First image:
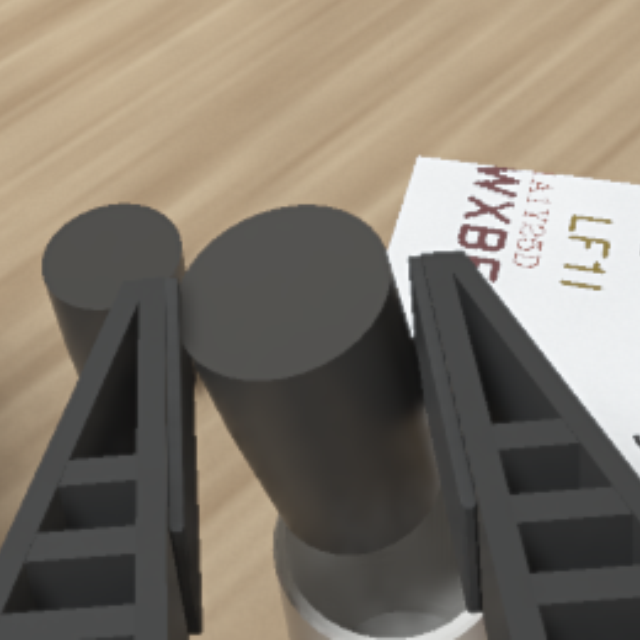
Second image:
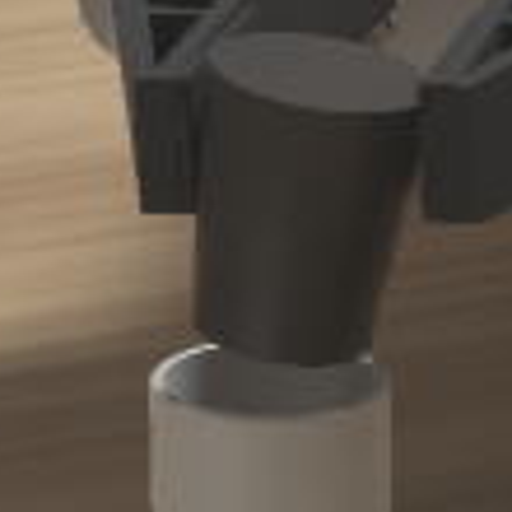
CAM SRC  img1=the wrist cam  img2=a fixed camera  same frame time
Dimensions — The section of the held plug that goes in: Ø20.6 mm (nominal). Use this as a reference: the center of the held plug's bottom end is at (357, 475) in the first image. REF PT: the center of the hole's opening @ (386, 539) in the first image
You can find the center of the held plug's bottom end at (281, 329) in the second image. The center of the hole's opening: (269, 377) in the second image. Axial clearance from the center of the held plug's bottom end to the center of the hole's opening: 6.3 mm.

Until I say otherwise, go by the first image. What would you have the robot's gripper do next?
Tilt the held plug's top 10° right, pivoting on its bottom. Move the held plug 2 mm right and 3 mm to the near side. Then guide it straight in.
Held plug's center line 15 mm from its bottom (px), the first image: (316, 374)
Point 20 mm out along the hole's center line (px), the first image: (366, 403)
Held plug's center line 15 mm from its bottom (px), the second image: (302, 188)
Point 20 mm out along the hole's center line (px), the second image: (265, 186)
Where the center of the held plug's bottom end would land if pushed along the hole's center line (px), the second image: (282, 389)
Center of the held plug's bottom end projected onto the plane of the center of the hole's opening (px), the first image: (363, 516)
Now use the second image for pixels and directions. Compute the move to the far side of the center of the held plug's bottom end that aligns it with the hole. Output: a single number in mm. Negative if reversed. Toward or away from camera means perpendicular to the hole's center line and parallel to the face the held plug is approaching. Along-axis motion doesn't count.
3
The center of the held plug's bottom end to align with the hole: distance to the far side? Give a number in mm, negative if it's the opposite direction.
3
